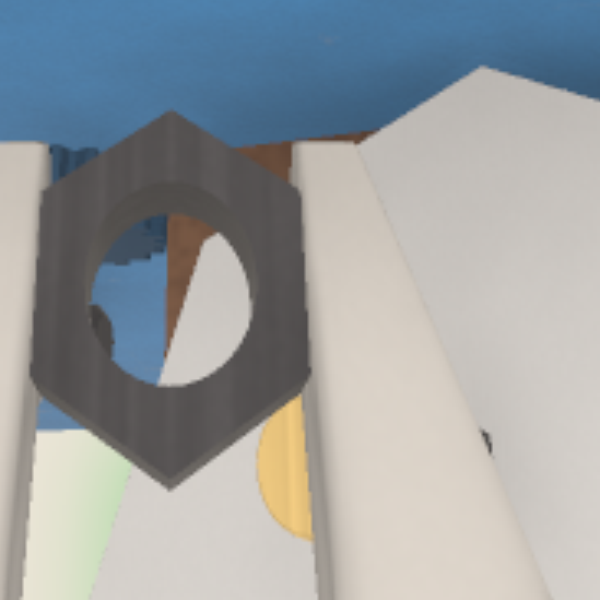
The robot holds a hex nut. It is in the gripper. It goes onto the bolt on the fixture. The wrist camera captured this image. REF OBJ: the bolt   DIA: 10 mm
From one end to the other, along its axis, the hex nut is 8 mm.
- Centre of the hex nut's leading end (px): [170, 305]
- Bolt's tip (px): [306, 463]
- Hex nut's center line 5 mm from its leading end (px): [170, 290]
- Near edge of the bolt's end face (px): [358, 483]
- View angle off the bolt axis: 23°
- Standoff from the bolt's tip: 42.3 mm
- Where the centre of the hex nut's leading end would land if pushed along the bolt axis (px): [399, 402]
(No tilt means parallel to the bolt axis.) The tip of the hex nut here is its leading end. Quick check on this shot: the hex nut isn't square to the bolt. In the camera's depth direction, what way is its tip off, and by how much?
Away from the camera, 27°
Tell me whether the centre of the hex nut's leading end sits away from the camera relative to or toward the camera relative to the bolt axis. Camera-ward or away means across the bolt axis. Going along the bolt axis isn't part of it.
Toward
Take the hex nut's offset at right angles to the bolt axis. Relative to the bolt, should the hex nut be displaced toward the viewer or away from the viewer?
Away from the viewer
